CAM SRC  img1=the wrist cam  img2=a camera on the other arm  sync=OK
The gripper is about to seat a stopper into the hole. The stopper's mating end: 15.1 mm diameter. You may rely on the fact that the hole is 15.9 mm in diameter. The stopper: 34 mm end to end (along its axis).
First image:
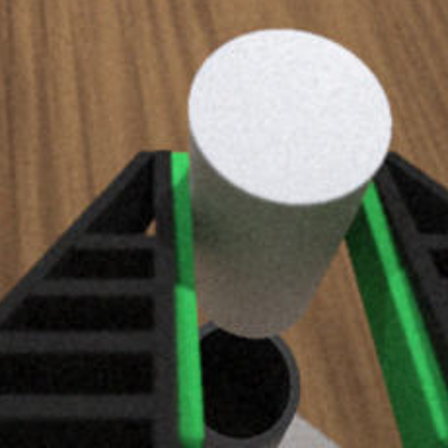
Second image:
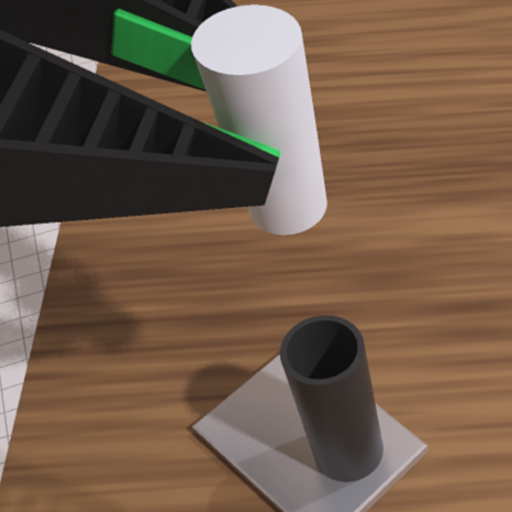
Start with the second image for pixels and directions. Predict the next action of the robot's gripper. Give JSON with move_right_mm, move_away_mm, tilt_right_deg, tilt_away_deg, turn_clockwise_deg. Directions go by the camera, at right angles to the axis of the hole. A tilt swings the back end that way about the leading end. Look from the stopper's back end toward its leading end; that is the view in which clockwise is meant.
{"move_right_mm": -0.7, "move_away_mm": -1.6, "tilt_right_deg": 0, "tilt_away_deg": 0, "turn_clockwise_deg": 0}
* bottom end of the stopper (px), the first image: x=251, y=272
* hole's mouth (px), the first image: x=237, y=379
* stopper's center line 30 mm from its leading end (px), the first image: x=283, y=135
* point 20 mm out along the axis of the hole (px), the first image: x=249, y=337
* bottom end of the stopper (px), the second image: x=288, y=205
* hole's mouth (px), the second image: x=322, y=349
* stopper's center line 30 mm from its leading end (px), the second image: x=252, y=62
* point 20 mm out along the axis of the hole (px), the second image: x=307, y=292
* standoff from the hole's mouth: 42.7 mm
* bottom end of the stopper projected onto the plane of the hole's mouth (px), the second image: x=323, y=342
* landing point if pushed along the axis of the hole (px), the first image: x=226, y=379
